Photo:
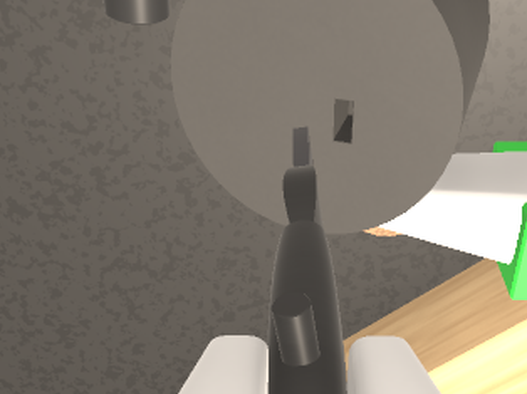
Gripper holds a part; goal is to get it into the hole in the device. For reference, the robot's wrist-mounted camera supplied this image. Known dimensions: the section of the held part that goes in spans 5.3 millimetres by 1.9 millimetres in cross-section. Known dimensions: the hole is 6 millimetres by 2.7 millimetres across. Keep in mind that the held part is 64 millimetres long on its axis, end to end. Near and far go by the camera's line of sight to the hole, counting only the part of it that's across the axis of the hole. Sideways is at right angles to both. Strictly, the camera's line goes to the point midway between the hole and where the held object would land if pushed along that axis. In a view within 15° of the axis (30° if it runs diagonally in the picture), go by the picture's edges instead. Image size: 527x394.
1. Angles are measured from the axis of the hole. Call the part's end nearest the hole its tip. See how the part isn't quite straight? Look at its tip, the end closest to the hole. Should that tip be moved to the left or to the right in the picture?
Right
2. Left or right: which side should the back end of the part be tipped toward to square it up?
Left
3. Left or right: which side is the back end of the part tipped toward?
Right
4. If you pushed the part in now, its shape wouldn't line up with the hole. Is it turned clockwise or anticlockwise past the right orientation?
It's turned anticlockwise past it.
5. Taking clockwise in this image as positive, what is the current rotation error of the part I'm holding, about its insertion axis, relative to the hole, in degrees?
-9°
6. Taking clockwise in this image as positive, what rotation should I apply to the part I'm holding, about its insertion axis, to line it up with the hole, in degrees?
+9°
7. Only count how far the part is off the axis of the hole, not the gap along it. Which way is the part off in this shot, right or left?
It's off to the left.
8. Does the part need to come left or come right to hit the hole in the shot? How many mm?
Right, 3 mm
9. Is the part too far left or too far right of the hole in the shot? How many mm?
Left, 3 mm
